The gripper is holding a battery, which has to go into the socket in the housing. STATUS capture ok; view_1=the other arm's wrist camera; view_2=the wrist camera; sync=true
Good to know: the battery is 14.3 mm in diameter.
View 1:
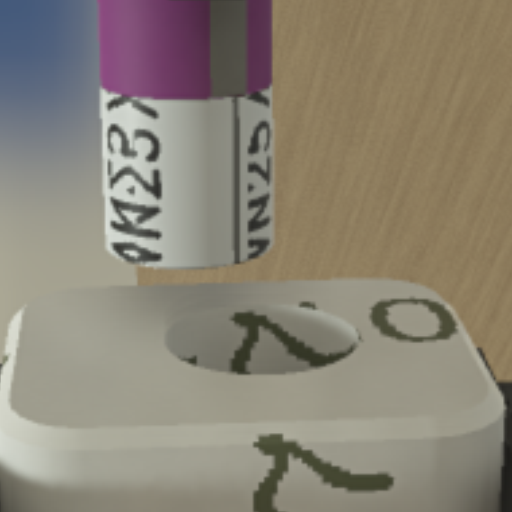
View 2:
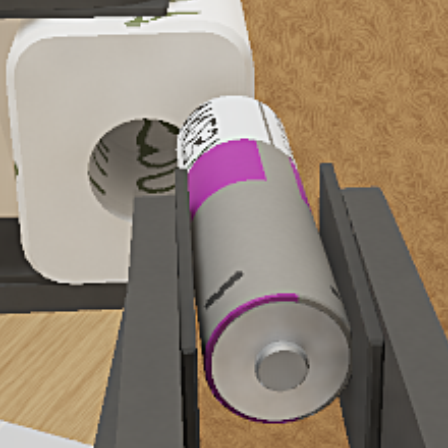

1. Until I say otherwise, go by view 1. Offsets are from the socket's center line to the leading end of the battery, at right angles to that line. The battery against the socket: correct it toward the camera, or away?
toward the camera
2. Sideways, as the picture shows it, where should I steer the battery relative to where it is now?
Further right
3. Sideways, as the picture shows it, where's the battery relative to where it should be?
Too far left
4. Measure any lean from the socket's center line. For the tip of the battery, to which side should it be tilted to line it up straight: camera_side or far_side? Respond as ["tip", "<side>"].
["tip", "far_side"]
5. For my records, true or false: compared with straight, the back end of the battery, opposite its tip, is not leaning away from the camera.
False
